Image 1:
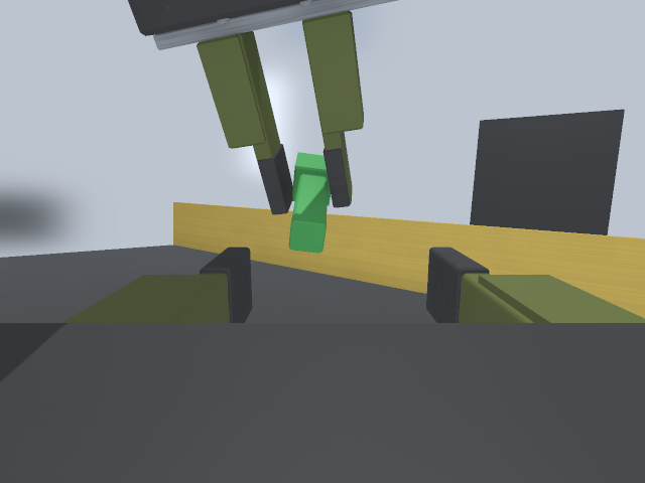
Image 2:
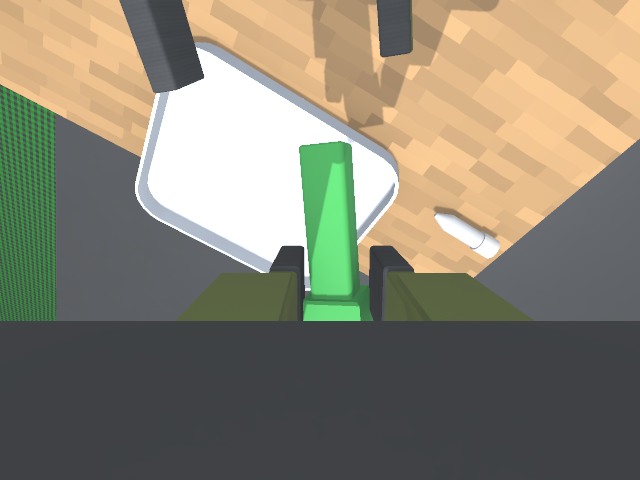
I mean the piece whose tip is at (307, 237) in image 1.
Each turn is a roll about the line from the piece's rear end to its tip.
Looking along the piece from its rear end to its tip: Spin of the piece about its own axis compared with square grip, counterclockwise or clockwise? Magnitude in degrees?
counterclockwise, 18°
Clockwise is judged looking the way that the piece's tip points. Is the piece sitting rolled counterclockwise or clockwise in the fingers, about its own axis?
counterclockwise
